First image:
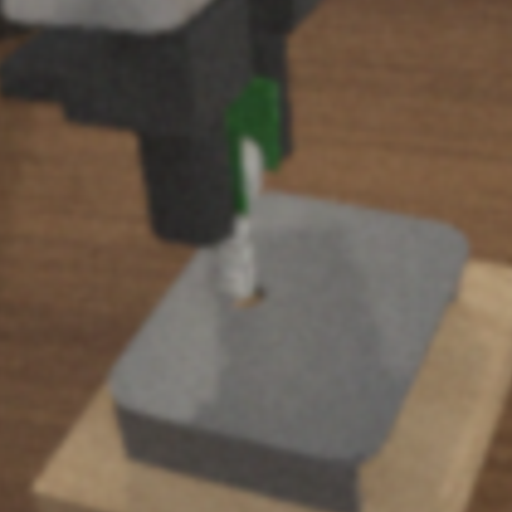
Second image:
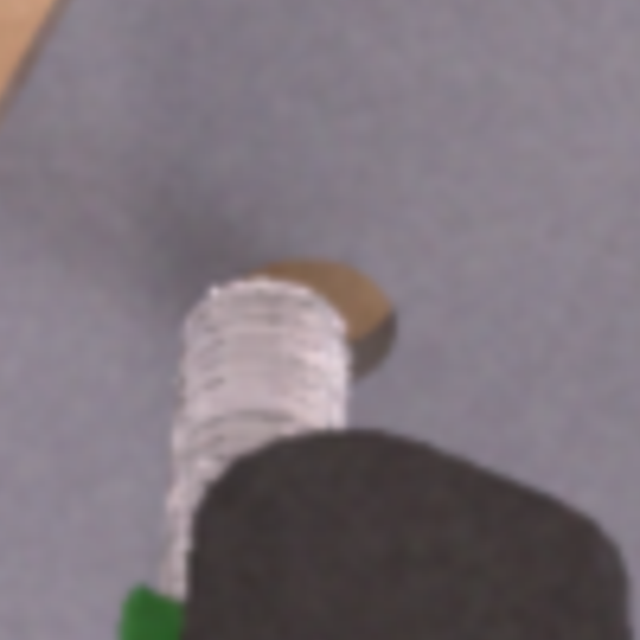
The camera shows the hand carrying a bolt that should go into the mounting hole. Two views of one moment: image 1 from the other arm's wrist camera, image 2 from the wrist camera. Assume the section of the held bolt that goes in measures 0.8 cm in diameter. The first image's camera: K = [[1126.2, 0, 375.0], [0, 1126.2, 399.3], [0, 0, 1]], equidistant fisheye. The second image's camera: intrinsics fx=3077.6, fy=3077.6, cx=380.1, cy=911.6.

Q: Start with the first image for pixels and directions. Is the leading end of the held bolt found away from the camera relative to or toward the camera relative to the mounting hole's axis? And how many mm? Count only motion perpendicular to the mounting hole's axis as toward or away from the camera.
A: 0.6 mm away
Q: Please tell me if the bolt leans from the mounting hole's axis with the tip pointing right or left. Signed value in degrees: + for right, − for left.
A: 0.0
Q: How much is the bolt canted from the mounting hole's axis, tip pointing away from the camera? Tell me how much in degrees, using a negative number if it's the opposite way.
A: 0.0
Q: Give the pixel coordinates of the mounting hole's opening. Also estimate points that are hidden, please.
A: (246, 296)
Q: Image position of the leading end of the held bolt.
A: (237, 289)
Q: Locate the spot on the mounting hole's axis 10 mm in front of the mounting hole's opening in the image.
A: (242, 260)
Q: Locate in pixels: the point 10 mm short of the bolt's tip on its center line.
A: (232, 253)
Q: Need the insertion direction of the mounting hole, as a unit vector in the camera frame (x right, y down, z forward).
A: [0.01, 0.71, 0.70]
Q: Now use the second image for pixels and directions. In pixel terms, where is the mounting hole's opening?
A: (308, 326)
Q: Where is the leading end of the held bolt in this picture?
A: (265, 338)
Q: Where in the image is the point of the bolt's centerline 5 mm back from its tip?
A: (260, 412)
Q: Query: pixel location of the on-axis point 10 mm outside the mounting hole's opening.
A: (300, 474)
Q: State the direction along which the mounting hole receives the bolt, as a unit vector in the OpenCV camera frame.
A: [0.02, -0.80, 0.61]
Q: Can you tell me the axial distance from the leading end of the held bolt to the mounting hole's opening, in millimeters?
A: 1.7
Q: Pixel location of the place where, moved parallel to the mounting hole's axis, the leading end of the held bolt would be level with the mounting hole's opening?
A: (267, 315)
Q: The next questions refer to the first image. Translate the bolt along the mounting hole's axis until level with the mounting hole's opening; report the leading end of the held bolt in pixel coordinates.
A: (237, 295)
